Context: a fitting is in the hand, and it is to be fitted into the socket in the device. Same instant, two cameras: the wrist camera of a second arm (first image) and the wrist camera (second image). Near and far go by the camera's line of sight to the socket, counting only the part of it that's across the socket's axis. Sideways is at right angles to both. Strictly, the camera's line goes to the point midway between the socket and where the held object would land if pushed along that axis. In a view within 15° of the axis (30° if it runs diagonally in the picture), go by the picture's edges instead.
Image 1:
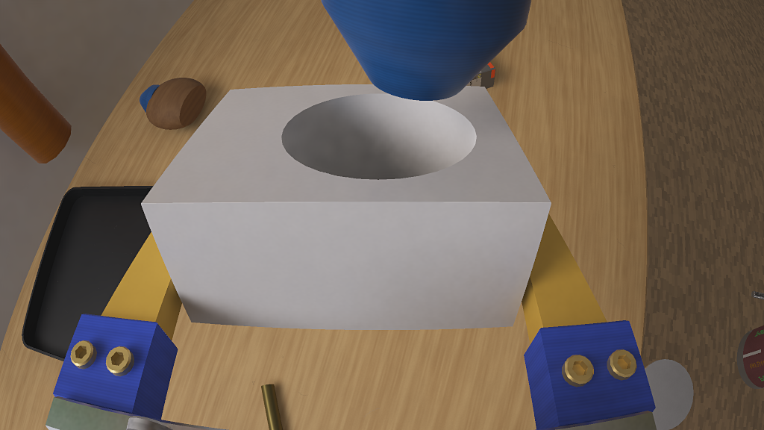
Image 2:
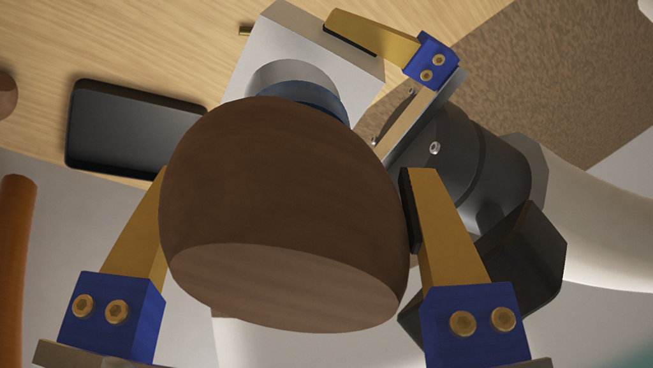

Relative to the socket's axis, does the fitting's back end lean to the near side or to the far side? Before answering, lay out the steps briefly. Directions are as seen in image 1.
Tip at (416, 76)
10 mm back along its center line: (422, 21)
If it were straight, that would be at (418, 19)
The difference has a component of 1.8 px to the near side
At about 1.19 px/mm, that's 1.8 / 1.19 = 1.5 mm
Its back end leans asin(1.5 / 10) = 9° that way, so its tip points to the far side
=> Near side
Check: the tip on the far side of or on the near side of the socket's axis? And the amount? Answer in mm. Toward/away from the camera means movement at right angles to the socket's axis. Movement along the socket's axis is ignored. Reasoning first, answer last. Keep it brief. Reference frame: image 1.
Image 1: tip at (416, 76), socket at (378, 127)
Image 2: tip at (296, 106), socket at (291, 105)
Let g be the gap along the axis, d the offset away from image 1's camera, and s the offset to the right in image 1
s ≈ 6.4 mm
In image 1 it looks 8.7 mm out along the axis: 0.9 g + 0.43 d - 0.02 s = 8.7
In image 2 it looks 1.7 mm across the axis (right is positive): -0.99 d + 0.14 s = 1.7
Solving: g = 10.2 mm, d = -0.8 mm
=> Near side, 0.8 mm
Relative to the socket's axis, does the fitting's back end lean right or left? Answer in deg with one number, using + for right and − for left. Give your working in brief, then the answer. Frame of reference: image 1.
Tip at (416, 76)
10 mm back along its center line: (422, 21)
If it were straight, that would be at (418, 19)
The difference has a component of 4.1 px right
At about 6.31 px/mm, that's 4.1 / 6.31 = 0.6 mm
Its back end leans asin(0.6 / 10) = 3° that way, so its tip points left
=> 3
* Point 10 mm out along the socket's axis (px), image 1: (378, 75)
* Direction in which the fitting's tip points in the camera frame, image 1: [-0.06, 0.70, 0.71]
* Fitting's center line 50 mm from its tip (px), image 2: (292, 221)
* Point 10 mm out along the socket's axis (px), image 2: (285, 119)
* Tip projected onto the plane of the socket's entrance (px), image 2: (302, 92)
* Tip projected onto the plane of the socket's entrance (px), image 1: (414, 130)
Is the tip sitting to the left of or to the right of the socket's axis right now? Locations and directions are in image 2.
Right
